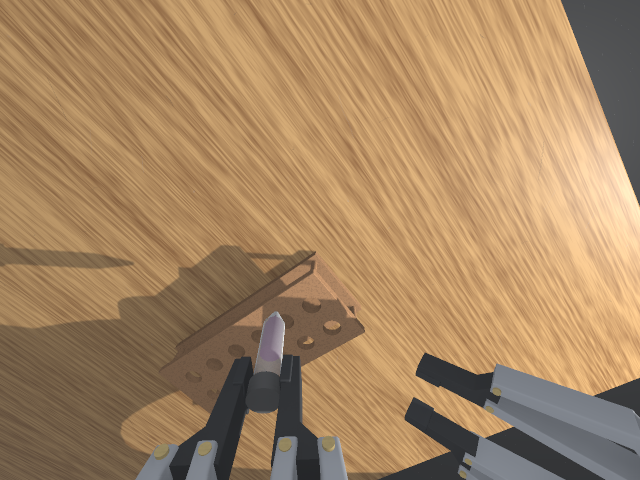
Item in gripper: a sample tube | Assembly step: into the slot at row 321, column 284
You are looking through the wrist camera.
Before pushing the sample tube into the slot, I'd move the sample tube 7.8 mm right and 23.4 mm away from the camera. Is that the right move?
Not yet. Swing the sample tube's rear end 5 degrees left and 3 degrees away from the camera, pivoting on its tip. Then make that move, and push it straight in.

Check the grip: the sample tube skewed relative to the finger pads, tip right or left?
left

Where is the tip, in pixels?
[275, 313]

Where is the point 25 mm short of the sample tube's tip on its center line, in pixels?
[272, 339]

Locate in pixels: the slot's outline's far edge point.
[283, 328]

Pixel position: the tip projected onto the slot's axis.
[280, 341]

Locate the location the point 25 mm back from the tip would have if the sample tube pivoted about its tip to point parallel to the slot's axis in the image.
[268, 340]

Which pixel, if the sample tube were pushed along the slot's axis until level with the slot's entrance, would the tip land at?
[281, 295]
